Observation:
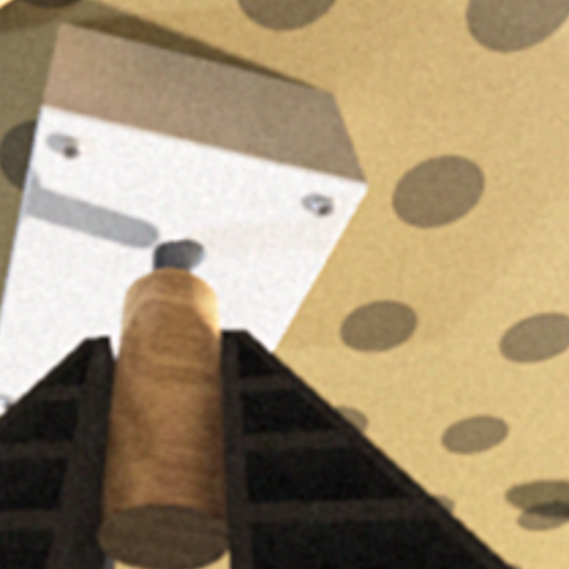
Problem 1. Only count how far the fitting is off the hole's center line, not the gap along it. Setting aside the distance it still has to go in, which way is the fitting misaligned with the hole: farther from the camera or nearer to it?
Nearer
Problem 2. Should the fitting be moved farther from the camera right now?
Yes
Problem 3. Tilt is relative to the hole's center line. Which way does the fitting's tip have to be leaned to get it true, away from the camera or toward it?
Toward
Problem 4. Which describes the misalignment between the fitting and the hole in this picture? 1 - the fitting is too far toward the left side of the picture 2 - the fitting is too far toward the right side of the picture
1
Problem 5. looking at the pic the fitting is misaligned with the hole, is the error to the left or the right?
to the left
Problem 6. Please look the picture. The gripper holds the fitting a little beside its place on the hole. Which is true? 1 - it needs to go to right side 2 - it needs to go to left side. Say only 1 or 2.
1
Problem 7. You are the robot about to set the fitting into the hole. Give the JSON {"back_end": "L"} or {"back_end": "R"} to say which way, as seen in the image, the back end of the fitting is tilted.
{"back_end": "L"}
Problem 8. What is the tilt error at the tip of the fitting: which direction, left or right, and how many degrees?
Right, 2°
